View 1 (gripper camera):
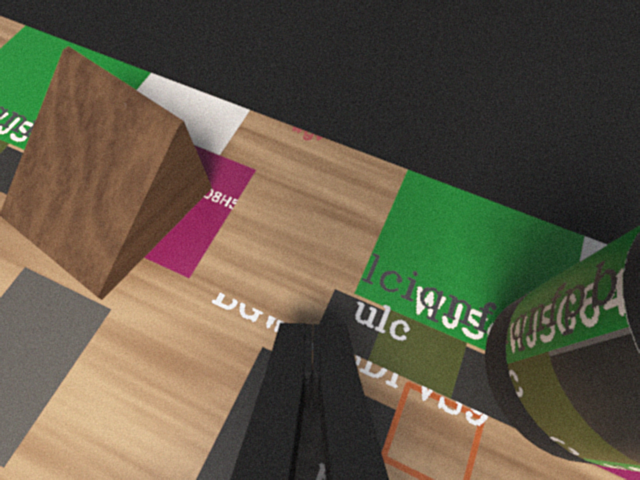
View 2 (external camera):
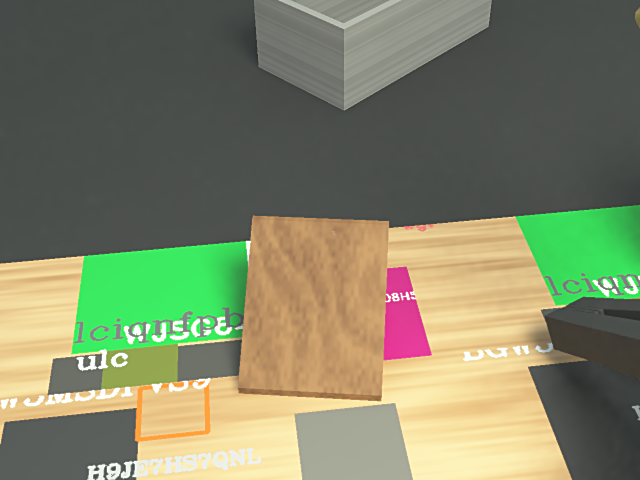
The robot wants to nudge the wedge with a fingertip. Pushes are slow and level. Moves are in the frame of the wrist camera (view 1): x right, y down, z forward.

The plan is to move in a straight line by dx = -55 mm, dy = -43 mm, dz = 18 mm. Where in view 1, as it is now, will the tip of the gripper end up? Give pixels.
(141, 191)

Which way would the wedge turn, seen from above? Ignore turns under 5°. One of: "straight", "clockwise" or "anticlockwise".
straight
